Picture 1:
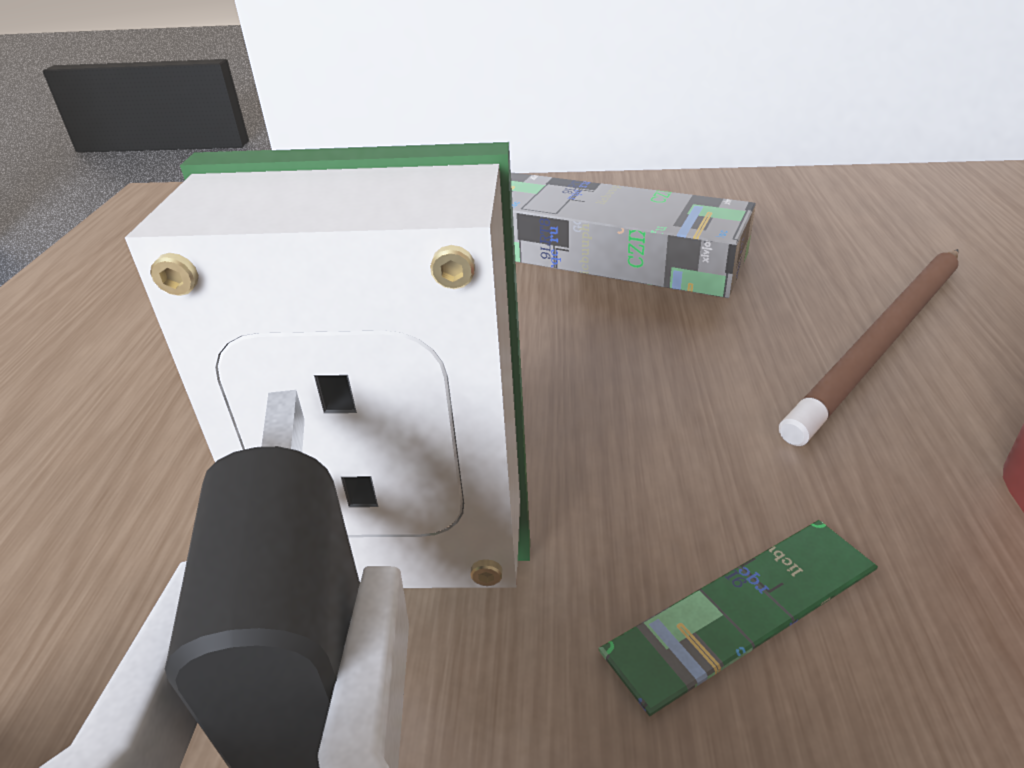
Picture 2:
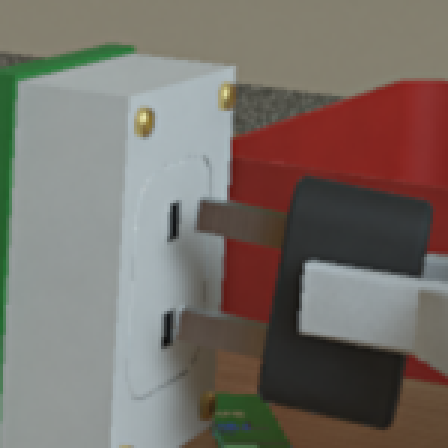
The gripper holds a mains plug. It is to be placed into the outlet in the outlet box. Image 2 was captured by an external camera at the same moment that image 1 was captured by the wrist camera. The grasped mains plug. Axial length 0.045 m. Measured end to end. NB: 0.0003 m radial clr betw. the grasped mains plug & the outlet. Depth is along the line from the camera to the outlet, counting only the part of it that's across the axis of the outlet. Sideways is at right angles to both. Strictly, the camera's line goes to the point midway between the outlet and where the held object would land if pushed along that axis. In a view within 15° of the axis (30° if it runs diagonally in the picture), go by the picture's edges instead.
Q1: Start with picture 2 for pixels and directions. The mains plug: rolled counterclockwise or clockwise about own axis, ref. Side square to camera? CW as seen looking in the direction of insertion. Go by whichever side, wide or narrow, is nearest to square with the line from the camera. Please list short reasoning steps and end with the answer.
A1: Across its tip, its midline runs from [175, 337] to [199, 197]
Square to the camera, that would run from [171, 339] to [202, 196]
So it's rolled about 14° counterclockwise
Final answer: Counterclockwise
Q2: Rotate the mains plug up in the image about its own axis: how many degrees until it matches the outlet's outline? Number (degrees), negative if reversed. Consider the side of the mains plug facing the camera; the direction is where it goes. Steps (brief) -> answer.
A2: Across its tip, its midline runs from [175, 337] to [199, 197]
Matched to the outlet, that would run from [176, 336] to [198, 197]
So it's rolled about 2° up in the image
Final answer: -2
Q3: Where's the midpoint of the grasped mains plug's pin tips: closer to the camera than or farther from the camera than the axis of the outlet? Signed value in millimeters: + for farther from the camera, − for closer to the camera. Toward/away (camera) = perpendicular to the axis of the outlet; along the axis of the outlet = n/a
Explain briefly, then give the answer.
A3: Picture 2: tip at [187, 267], outlet at [171, 275]
Picture 1: tip at [301, 453], outlet at [348, 445]
Let g be the gap along the axis, d the offset away from picture 2's camera, and s the offset downward in picture 2
s ≈ -2.0 mm
In picture 2 it looks 2.9 mm out along the axis: 0.92 g + 0.39 d = 2.9
In picture 1 it looks -6.6 mm across the axis (right is positive): 0.99 d + 0.14 s = -6.6
Solving: g = 5.9 mm, d = -6.4 mm
Final answer: -6.4
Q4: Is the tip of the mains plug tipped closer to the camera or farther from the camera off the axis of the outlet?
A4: Closer
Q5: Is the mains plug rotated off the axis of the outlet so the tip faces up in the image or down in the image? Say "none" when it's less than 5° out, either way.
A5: none
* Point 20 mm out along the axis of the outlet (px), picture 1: [318, 537]
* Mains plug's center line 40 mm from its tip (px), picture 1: [283, 699]
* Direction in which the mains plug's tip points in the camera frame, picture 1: [-0.16, -0.66, 0.73]
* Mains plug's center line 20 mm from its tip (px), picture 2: [287, 289]
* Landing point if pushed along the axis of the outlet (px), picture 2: [160, 262]
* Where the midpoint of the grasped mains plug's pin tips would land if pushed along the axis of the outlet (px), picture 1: [311, 429]
